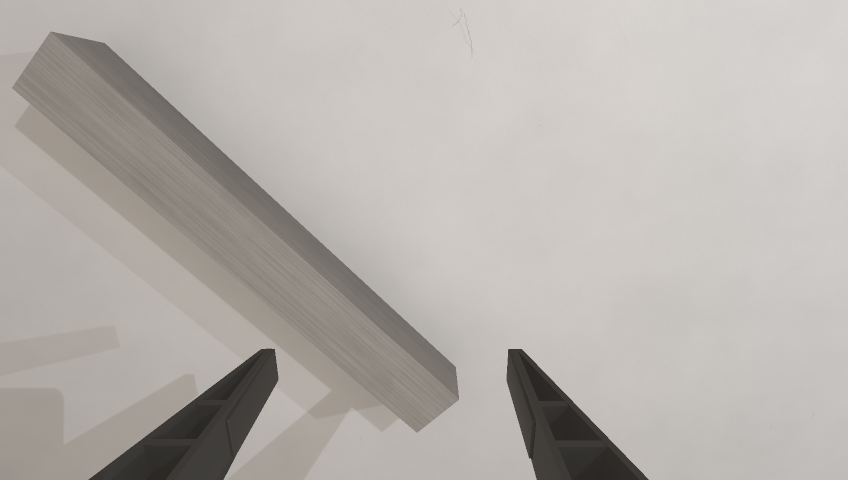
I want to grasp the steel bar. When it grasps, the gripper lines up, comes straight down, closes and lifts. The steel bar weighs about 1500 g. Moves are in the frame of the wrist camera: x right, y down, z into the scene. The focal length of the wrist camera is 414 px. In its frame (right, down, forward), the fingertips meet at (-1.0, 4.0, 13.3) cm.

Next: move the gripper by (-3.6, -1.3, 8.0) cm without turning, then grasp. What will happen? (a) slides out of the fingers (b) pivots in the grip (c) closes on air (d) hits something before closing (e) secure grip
b

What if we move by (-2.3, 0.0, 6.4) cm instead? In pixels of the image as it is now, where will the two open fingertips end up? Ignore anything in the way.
(277, 323) and (432, 323)

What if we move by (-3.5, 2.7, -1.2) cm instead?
(143, 469) and (395, 470)

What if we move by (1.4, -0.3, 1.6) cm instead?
(332, 343) and (537, 343)

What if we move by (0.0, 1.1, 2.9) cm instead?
(303, 369) and (492, 369)

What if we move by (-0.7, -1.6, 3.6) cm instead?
(290, 298) and (471, 298)

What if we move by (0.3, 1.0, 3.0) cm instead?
(311, 367) and (499, 367)

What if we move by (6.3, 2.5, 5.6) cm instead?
(457, 381) and (620, 381)
